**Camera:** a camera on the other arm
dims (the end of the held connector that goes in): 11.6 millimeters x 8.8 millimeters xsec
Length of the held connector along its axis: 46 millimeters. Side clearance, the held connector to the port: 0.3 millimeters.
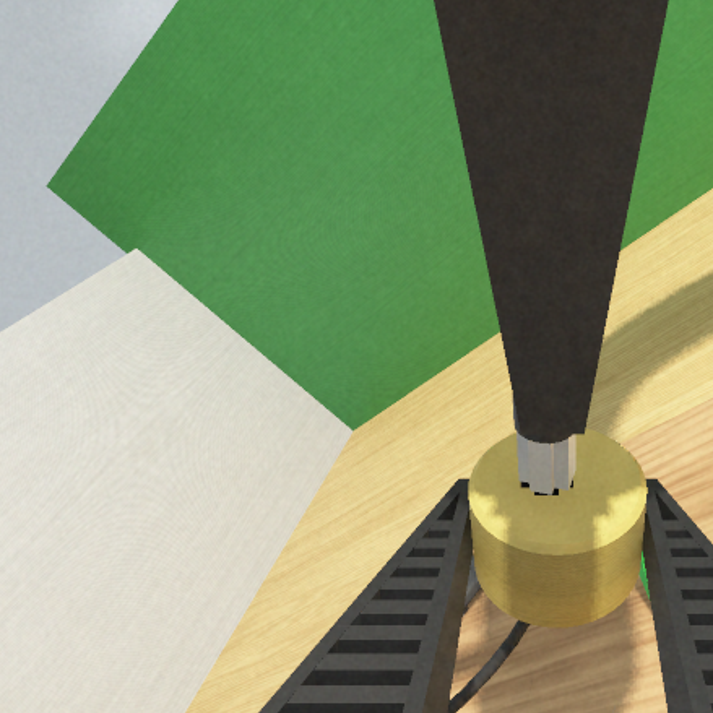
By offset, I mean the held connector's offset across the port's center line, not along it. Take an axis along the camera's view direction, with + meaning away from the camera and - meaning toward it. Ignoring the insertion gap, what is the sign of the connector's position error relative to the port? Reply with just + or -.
-
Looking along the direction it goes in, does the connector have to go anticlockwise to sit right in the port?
Yes
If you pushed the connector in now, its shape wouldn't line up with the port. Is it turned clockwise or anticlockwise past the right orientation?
It's turned clockwise past it.
